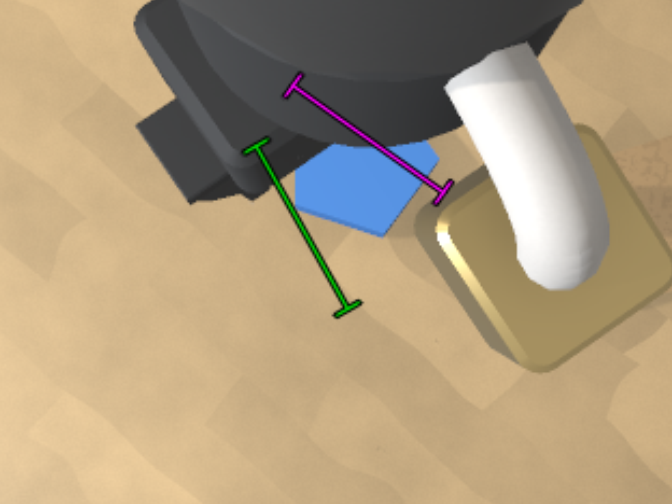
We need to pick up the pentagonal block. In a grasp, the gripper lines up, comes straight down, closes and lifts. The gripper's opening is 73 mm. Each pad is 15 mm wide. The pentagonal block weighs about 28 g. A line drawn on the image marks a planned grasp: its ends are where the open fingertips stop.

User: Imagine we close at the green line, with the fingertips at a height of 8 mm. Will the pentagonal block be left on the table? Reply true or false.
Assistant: true
